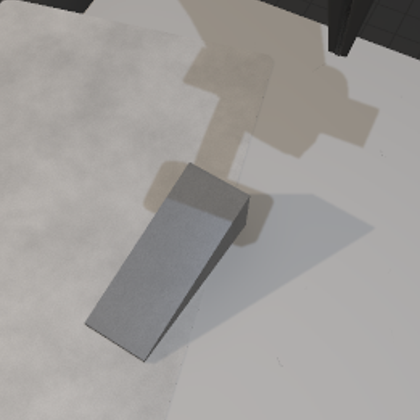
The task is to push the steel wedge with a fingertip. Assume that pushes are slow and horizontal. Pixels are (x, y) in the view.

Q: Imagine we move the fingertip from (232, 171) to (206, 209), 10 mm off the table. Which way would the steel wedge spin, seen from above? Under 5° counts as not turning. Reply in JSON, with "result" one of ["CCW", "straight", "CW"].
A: {"result": "straight"}
